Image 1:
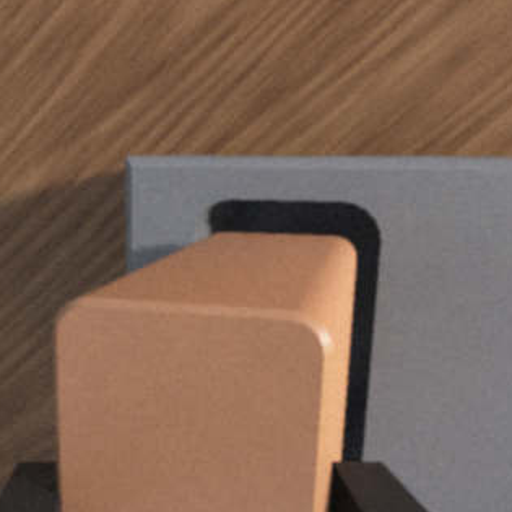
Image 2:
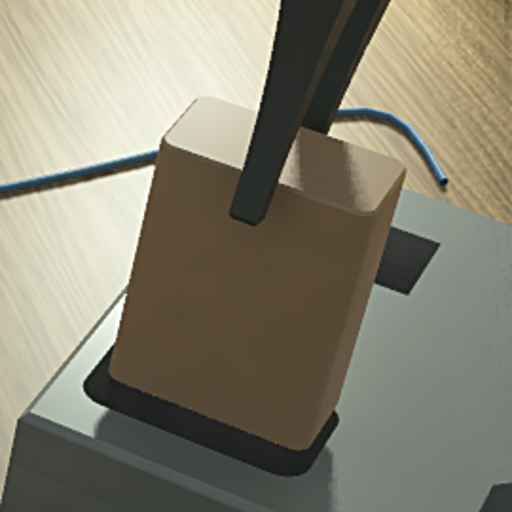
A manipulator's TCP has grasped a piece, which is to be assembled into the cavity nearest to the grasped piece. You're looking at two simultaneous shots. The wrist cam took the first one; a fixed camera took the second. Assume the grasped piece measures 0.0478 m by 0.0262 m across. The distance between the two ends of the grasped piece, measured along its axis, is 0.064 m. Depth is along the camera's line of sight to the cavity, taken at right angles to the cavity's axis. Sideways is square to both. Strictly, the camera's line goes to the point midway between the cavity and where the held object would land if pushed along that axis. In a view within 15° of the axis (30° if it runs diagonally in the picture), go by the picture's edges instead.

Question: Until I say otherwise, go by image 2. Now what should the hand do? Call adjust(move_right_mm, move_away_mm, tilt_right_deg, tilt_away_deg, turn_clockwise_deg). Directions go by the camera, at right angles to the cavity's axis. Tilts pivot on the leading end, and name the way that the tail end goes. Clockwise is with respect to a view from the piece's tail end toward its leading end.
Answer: adjust(-1.8, 0.8, 0, 0, 0)
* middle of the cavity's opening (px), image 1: x=278, y=351
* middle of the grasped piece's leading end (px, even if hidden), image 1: x=271, y=369
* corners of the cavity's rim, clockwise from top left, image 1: x=194, y=198, x=384, y=202, x=359, y=499, x=189, y=475
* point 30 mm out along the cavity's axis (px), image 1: x=250, y=402
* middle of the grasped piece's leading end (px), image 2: x=222, y=387
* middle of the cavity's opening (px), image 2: x=210, y=402
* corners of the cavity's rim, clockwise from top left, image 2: x=127, y=325, x=347, y=410, x=299, y=484, x=73, y=394
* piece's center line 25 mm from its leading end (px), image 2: x=245, y=298
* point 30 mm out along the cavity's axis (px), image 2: x=237, y=296
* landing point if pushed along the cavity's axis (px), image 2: x=217, y=406
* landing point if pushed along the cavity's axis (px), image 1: x=275, y=361
